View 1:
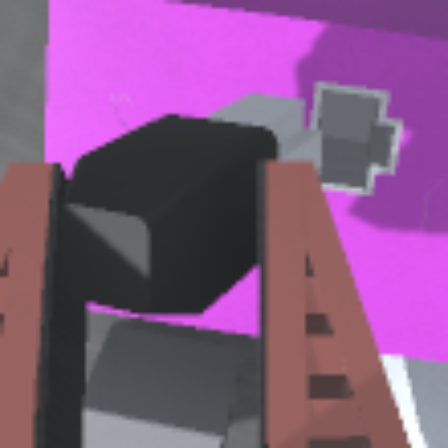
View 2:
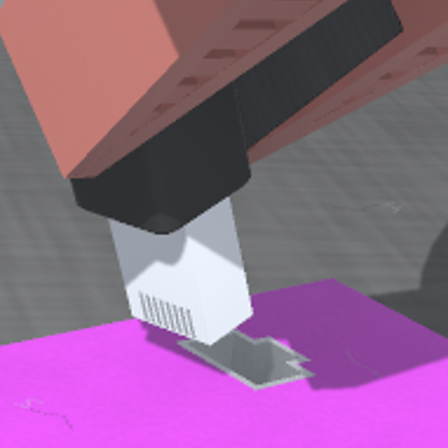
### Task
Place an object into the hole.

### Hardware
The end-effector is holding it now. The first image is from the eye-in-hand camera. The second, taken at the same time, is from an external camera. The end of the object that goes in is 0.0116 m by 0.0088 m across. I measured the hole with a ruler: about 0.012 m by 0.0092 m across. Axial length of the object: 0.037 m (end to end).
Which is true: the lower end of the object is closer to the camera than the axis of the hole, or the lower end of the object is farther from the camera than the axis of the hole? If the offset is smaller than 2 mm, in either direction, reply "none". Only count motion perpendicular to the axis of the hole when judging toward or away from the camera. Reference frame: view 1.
none
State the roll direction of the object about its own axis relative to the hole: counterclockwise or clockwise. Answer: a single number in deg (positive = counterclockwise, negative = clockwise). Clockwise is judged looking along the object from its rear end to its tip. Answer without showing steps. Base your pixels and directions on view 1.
7
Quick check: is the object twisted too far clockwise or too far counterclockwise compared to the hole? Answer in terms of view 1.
counterclockwise
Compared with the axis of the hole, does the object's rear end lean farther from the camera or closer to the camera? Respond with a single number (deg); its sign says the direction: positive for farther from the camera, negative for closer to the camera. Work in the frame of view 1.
-3
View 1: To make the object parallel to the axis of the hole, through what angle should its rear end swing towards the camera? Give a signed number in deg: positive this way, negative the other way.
-3
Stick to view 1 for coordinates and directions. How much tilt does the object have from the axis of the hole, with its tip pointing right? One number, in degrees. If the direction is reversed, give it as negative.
19
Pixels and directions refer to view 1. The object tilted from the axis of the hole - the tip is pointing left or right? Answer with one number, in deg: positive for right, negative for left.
19
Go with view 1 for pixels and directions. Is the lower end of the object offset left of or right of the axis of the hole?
Left
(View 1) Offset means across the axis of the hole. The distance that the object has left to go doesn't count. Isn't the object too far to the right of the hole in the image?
No
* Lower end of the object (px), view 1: (277, 144)
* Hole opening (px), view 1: (345, 139)
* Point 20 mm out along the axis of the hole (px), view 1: (337, 212)
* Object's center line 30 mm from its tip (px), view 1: (144, 232)
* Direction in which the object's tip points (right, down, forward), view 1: [0.38, -0.32, 0.87]
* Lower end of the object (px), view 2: (192, 317)
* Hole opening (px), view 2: (245, 358)
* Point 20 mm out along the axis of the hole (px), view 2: (267, 186)
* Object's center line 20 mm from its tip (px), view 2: (155, 150)
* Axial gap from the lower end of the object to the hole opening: 6.1 mm
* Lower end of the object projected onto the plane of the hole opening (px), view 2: (187, 369)
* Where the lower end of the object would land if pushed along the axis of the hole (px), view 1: (282, 125)
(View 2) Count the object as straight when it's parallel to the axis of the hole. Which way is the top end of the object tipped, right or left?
It's tipped left.
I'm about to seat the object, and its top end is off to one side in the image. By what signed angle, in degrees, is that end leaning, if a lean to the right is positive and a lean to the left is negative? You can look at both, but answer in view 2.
-16°
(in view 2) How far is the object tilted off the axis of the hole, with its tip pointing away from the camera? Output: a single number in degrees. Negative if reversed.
10
